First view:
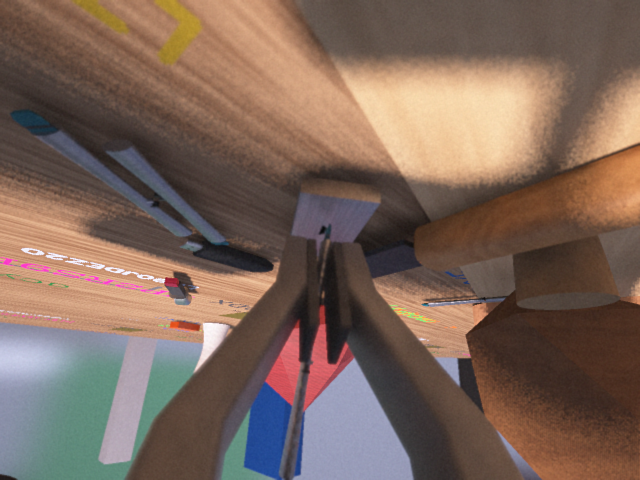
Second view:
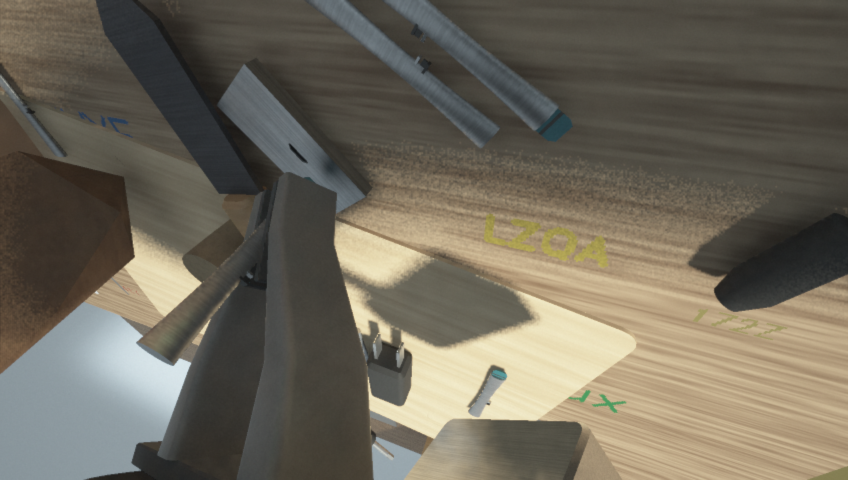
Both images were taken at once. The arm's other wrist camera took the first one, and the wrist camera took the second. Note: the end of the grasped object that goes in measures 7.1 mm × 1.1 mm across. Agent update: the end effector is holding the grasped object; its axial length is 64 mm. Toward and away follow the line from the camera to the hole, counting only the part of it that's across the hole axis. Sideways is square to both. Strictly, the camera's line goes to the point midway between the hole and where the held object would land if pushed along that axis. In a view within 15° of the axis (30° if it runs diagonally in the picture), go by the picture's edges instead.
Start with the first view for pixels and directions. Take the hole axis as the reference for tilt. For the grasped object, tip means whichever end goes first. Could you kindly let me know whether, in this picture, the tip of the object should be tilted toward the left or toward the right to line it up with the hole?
The tip should be tilted toward the left.
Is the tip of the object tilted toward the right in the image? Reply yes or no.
yes
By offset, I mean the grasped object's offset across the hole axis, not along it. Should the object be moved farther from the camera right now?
Yes
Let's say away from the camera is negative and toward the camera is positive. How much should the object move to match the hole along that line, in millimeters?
-9.7 mm
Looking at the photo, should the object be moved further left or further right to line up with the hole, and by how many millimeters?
Further left, 1.9 mm
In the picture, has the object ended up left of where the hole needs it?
No
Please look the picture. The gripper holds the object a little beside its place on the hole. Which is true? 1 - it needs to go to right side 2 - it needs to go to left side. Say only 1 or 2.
2
